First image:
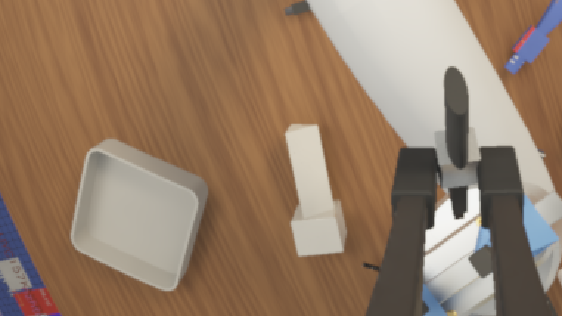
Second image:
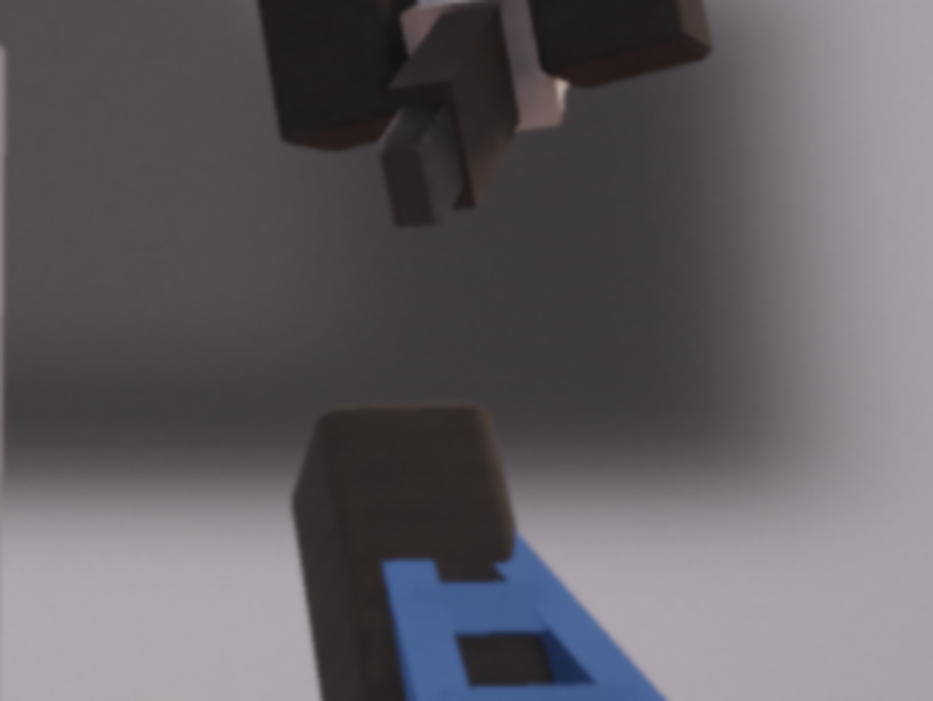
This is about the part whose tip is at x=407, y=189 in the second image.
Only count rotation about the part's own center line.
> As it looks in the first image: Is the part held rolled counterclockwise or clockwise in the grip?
Counterclockwise
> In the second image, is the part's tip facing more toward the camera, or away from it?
Toward
